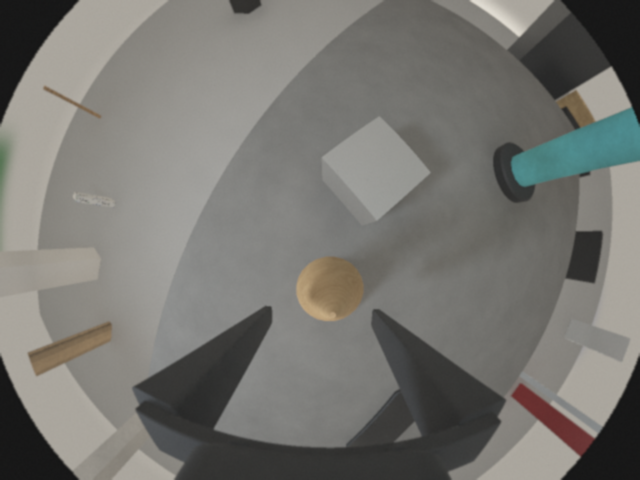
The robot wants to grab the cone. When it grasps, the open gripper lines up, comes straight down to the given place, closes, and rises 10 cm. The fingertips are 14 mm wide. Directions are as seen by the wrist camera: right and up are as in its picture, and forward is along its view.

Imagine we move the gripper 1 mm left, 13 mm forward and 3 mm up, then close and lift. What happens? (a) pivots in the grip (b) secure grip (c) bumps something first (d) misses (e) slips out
b

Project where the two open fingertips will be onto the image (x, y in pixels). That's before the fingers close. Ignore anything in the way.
(274, 305) and (367, 308)

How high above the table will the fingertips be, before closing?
55 mm

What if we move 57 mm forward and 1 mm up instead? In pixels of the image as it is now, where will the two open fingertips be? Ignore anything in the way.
(284, 295) and (359, 297)

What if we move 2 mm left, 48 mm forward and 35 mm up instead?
(280, 263) and (359, 265)

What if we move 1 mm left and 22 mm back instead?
(264, 325) and (377, 328)

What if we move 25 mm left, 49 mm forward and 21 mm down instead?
(259, 315) and (334, 320)

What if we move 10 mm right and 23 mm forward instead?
(288, 306) and (376, 308)

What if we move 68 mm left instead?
(197, 307) and (282, 318)

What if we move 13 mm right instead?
(289, 315) and (388, 316)

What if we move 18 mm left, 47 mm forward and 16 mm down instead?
(266, 312) and (342, 316)
